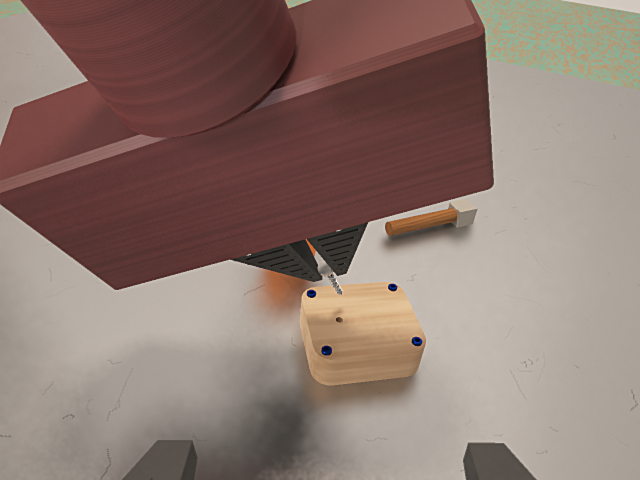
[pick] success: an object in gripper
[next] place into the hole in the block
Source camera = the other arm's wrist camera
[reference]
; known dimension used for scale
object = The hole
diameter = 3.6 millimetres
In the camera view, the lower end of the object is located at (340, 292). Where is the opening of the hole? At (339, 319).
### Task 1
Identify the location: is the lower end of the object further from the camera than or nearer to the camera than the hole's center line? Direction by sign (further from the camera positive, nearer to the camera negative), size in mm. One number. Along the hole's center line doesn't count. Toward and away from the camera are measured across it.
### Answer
7.0

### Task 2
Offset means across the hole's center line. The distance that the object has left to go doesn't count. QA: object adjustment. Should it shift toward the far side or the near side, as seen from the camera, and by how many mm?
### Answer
Near side, 7.0 mm

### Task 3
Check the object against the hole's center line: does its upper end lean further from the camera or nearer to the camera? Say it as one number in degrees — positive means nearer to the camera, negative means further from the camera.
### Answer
22

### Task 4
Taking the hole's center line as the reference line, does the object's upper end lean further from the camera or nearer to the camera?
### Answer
nearer

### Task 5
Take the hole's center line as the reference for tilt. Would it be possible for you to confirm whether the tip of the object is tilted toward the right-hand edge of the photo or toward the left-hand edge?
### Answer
It is tilted toward the right-hand edge.

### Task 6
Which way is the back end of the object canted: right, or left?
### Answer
It's canted left.

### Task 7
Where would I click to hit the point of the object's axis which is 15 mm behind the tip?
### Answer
(331, 277)

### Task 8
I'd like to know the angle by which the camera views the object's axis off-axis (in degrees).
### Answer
31

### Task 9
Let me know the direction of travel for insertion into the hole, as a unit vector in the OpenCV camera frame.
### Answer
[-0.08, 0.80, 0.60]

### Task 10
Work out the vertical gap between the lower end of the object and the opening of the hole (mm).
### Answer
11.2

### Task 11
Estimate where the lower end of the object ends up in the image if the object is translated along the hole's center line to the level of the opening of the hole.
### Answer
(337, 309)

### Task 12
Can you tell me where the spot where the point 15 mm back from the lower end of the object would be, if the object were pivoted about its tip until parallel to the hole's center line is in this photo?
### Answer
(343, 268)
